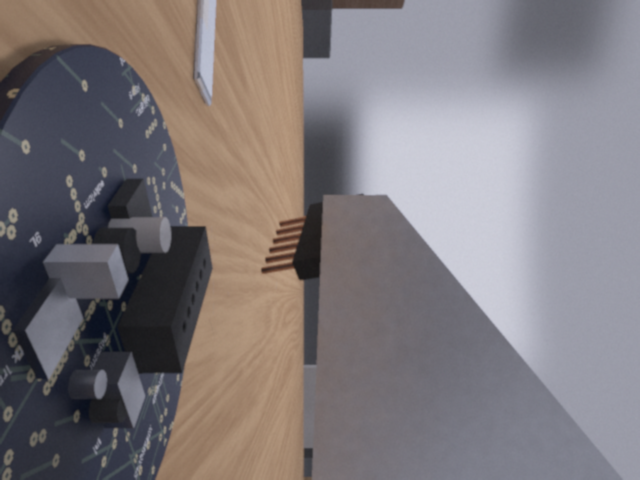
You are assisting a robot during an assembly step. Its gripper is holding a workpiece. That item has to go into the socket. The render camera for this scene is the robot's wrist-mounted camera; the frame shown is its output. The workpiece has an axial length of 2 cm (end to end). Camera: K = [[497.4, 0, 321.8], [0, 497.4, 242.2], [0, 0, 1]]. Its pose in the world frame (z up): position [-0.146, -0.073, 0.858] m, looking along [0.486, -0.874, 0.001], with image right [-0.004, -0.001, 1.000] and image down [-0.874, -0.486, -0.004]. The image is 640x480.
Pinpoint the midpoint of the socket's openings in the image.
(195, 292)
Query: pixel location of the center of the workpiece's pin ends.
(271, 246)
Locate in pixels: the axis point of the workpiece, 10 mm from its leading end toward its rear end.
(316, 237)
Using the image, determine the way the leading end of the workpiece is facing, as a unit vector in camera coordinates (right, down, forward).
[-0.95, 0.18, 0.26]
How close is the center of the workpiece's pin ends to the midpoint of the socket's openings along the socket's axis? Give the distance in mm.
12.6 mm
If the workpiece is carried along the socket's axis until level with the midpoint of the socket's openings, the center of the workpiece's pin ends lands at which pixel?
(211, 246)
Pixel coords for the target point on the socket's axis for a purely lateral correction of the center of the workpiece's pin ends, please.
(264, 292)
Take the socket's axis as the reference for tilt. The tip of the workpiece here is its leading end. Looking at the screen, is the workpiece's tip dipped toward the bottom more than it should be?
Yes
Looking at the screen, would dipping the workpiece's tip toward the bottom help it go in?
No
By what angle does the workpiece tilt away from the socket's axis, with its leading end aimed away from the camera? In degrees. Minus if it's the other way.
16
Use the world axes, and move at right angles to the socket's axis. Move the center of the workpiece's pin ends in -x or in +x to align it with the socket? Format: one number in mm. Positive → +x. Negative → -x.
-14.0
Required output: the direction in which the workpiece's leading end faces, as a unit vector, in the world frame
[-0.02, -0.32, -0.95]
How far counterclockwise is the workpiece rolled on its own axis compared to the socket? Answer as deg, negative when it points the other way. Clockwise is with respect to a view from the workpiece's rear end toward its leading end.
-2
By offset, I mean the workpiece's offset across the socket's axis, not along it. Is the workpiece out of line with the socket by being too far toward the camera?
No
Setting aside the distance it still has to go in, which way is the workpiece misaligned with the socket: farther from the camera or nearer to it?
Farther
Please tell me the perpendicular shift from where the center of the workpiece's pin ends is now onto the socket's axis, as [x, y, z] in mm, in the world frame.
[-14.0, 8.0, 0.0]
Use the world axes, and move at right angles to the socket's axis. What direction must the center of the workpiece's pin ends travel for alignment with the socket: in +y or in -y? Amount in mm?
+y, 8.0 mm
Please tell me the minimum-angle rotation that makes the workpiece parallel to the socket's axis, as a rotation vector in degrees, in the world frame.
[18, -1, 0]
